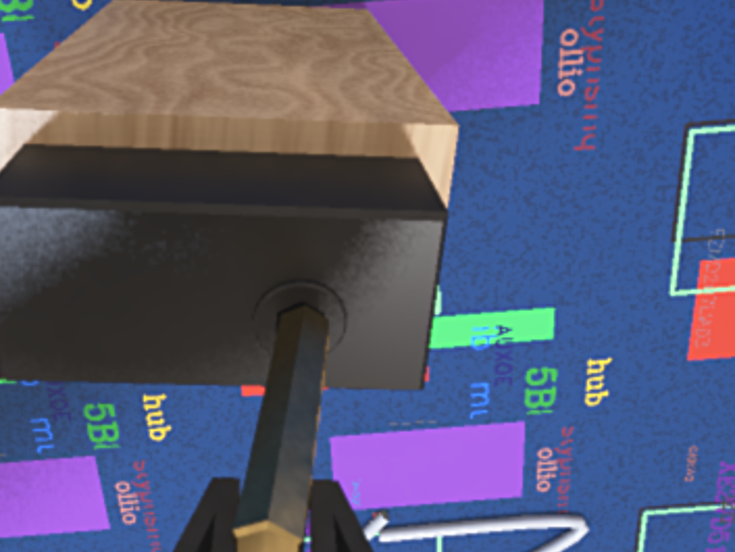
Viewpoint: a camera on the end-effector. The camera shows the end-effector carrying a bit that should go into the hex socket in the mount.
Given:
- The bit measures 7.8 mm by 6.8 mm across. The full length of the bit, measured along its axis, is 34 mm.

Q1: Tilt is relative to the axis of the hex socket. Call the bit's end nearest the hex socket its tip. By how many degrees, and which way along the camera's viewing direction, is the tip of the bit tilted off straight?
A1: 2° toward the camera
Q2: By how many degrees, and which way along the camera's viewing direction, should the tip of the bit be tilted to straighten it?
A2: 2° away from the camera
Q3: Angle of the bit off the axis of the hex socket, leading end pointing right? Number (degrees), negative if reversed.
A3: +10
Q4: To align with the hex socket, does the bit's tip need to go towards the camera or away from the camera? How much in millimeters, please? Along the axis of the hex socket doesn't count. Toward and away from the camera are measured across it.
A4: away, 1.9 mm
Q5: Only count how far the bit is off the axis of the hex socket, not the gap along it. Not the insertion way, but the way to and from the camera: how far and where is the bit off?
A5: 1.9 mm too close to the camera
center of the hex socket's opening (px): [300, 324]
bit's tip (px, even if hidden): [305, 326]
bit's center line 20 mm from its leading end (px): [286, 437]
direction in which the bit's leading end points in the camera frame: [0.14, -0.37, 0.92]
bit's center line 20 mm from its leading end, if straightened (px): [315, 432]
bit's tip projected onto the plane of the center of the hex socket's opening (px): [303, 313]
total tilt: 10°
